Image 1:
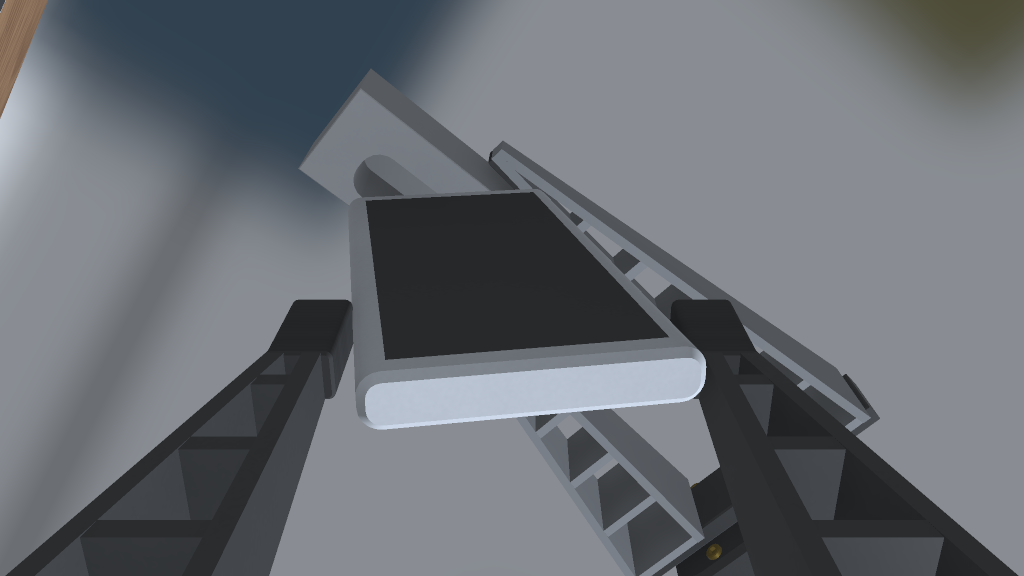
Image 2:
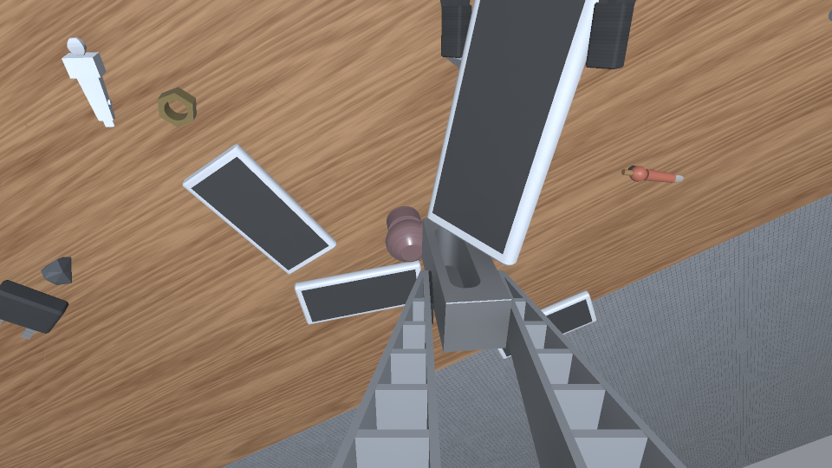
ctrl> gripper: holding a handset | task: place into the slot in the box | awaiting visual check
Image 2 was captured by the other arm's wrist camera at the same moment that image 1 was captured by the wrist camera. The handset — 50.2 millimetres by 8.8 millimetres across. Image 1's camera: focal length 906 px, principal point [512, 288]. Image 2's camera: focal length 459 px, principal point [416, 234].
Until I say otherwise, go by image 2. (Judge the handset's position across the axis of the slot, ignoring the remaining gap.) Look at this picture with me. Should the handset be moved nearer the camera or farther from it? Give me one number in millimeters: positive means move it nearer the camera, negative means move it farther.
+5.1 mm

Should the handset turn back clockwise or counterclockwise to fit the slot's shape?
clockwise

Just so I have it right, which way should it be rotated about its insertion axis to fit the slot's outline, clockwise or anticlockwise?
Clockwise

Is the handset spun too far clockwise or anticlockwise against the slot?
anticlockwise

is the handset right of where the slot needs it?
yes

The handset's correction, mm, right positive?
-5.7 mm

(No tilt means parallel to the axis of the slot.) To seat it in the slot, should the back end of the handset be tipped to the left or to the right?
left

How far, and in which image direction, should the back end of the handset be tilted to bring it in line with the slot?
10° to the left
